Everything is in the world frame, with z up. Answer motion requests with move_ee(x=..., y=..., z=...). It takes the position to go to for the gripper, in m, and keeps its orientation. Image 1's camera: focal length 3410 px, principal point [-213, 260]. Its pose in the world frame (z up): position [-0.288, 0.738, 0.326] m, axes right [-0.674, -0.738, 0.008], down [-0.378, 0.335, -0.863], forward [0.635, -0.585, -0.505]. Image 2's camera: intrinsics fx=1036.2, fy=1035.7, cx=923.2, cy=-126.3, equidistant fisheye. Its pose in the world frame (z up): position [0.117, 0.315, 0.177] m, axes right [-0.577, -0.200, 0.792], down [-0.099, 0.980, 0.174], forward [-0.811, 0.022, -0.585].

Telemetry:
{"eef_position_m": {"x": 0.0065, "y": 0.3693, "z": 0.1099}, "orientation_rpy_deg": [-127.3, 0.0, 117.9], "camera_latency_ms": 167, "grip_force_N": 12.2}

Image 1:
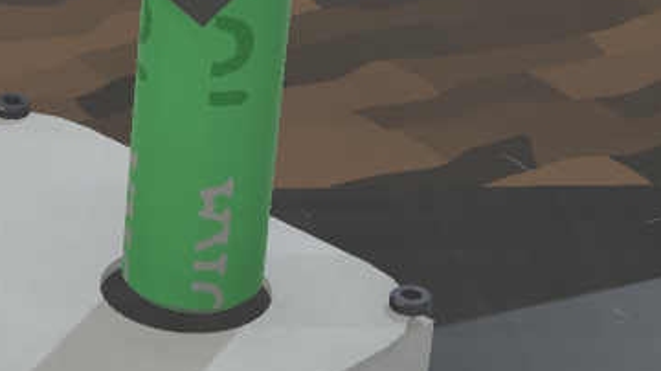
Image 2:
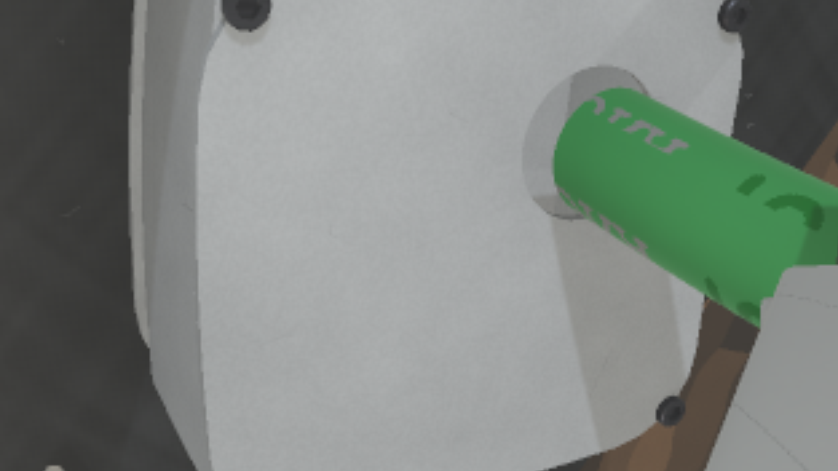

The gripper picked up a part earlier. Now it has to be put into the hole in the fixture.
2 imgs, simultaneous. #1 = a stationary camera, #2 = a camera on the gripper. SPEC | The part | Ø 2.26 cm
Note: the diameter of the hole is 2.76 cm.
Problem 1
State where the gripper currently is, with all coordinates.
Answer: {"x": 0.0065, "y": 0.3693, "z": 0.1099}

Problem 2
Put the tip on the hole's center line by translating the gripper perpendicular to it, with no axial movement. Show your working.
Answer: Now at {"x": 0.0065, "y": 0.3693, "z": 0.1099}
Move by {"x": 0.0012, "y": -0.0002, "z": 0.0000}
x: 0.0065 + 0.0012 = 0.0077
y: 0.3693 - 0.0002 = 0.3691
z: 0.1099 + 0.0000 = 0.1099
Answer: move_ee(x=0.0077, y=0.3691, z=0.1099)

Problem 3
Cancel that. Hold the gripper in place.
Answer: move_ee(x=0.0065, y=0.3693, z=0.1099)
